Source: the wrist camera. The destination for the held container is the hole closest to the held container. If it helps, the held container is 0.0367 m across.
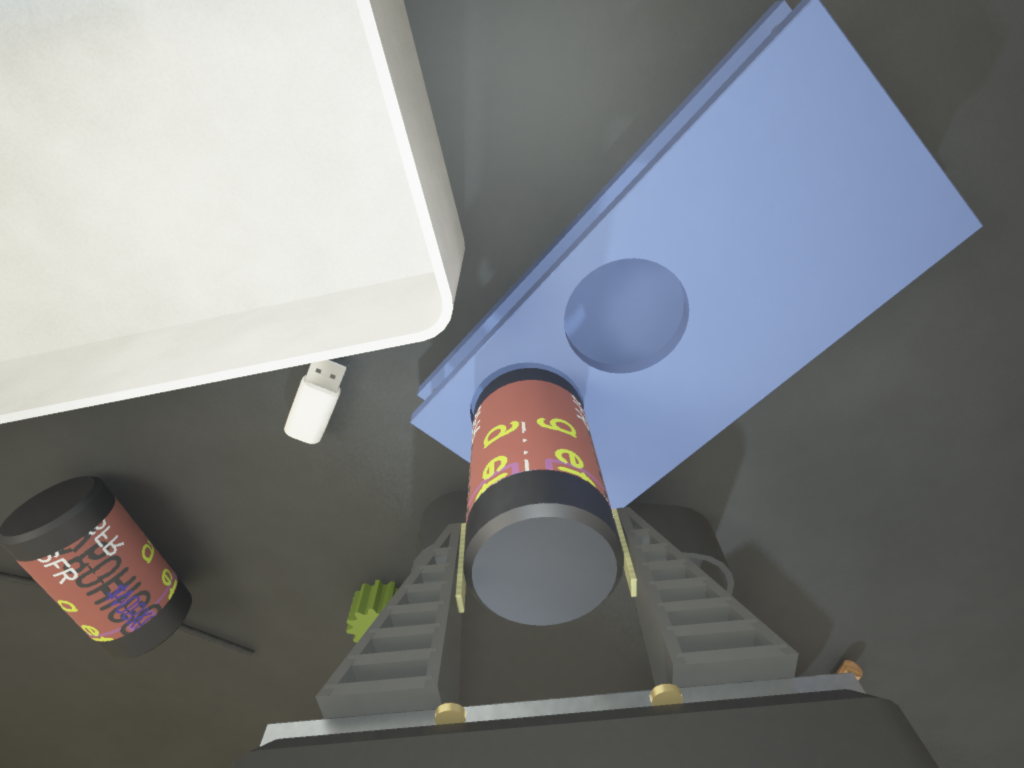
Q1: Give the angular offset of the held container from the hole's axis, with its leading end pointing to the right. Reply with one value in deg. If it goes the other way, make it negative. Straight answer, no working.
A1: -1
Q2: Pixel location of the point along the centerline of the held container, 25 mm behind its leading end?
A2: (532, 456)
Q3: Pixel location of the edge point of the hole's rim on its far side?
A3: (529, 458)
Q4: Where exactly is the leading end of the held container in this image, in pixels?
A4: (528, 414)
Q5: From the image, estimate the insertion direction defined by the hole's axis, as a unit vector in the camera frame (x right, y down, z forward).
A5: [-0.01, -0.50, 0.87]
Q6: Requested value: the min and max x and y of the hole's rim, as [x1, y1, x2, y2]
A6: [470, 362, 583, 458]
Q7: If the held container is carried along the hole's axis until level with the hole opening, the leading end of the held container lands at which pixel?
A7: (528, 412)
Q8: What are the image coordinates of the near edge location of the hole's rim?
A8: (524, 362)
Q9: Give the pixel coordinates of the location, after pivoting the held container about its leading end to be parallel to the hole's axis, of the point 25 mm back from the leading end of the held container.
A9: (531, 460)
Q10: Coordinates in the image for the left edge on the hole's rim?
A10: (470, 416)
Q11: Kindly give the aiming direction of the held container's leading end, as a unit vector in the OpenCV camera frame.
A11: [-0.02, -0.45, 0.89]
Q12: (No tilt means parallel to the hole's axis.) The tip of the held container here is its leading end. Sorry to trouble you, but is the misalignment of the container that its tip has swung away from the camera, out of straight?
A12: Yes
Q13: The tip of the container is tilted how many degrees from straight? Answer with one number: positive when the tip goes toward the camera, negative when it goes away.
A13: -3°
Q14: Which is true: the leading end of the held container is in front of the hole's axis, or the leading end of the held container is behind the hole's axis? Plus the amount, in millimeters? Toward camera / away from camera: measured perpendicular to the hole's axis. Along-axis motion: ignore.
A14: 0.0 mm
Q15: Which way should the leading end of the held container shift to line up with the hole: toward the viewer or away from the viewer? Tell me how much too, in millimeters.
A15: 0.0 mm
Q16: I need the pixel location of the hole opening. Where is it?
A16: (527, 412)
